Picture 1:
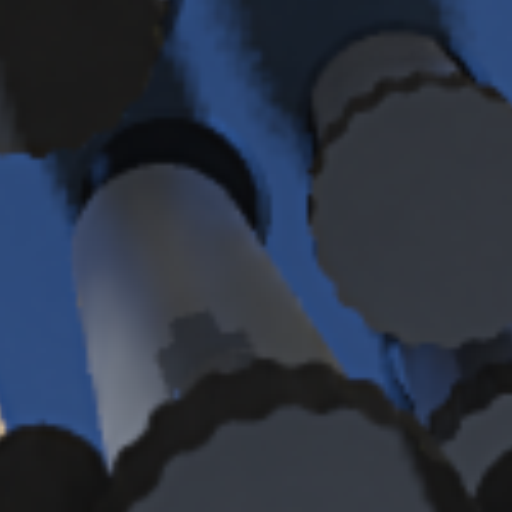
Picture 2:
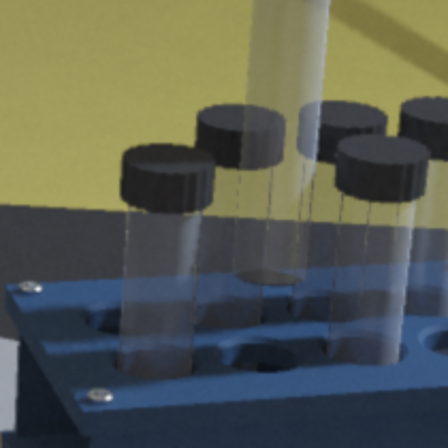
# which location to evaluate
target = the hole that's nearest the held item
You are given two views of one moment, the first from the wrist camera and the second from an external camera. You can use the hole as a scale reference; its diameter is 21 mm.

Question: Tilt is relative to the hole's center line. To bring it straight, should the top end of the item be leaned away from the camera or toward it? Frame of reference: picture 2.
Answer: Lean it 8 degrees toward the camera.
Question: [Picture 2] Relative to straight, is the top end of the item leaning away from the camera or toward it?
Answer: It leans 8 degrees away from the camera.
